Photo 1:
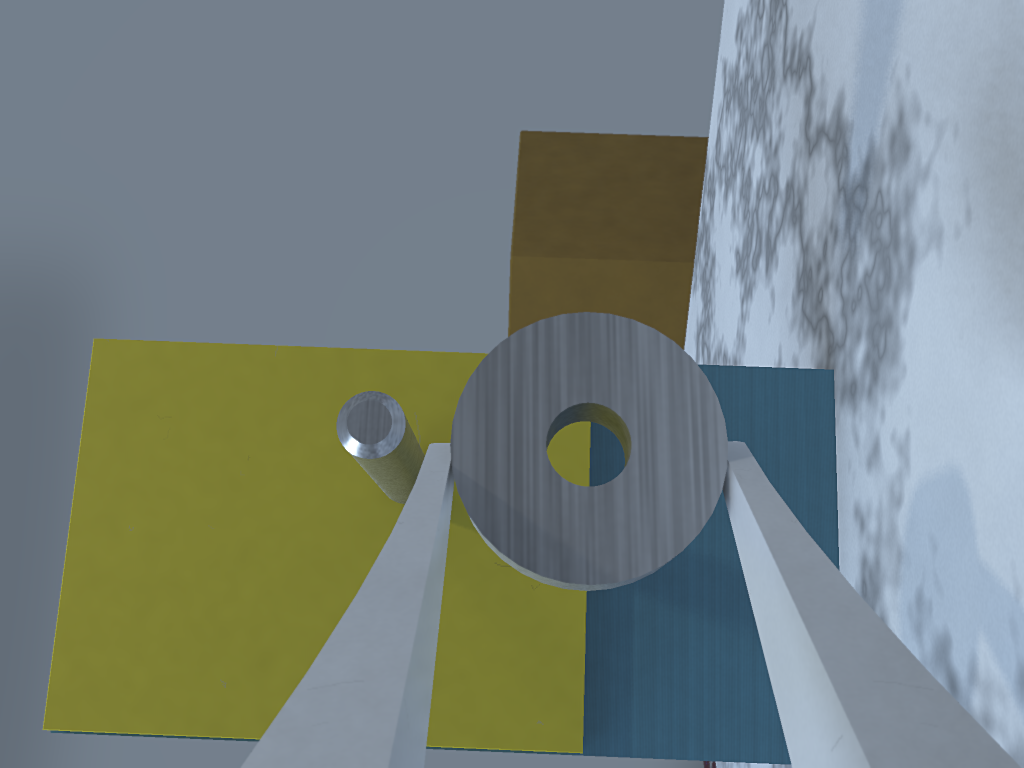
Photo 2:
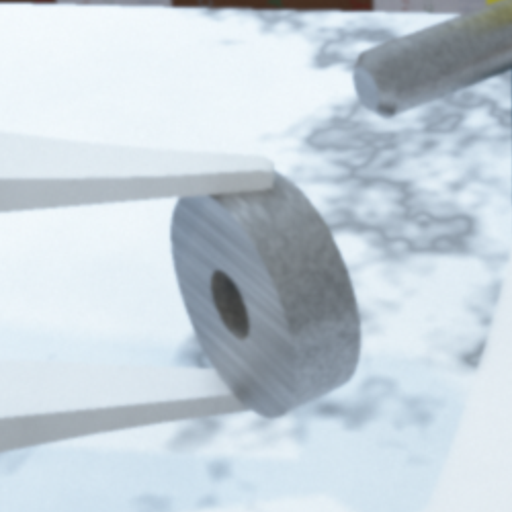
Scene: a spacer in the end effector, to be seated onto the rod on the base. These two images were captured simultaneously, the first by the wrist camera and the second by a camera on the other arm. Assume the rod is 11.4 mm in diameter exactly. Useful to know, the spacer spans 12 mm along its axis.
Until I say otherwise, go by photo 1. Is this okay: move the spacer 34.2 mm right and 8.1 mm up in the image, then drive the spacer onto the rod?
No. That move goes the wrong way. Move the spacer 34.2 mm left and 8.1 mm up in the image. Then push it straight on.
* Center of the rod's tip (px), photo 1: (369, 422)
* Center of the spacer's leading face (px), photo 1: (585, 460)
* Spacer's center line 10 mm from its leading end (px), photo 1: (588, 447)
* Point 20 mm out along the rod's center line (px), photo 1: (351, 396)
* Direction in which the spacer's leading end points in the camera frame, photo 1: [0.03, 0.25, 0.97]
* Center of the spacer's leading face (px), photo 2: (295, 276)
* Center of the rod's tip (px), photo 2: (365, 88)
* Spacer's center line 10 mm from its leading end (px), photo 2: (242, 299)
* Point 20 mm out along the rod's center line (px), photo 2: (253, 131)
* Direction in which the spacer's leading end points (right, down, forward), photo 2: [0.79, -0.28, 0.55]
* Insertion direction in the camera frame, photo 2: [0.80, -0.30, 0.52]
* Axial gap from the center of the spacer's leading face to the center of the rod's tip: 11.6 mm
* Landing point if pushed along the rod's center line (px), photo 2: (354, 250)
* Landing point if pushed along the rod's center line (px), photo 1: (580, 471)
